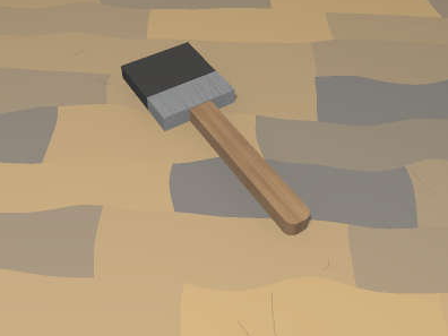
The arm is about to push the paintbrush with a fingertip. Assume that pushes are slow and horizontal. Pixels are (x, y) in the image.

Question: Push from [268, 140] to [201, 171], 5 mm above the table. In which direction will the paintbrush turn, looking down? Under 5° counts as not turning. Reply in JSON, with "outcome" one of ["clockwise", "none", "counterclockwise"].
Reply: {"outcome": "clockwise"}
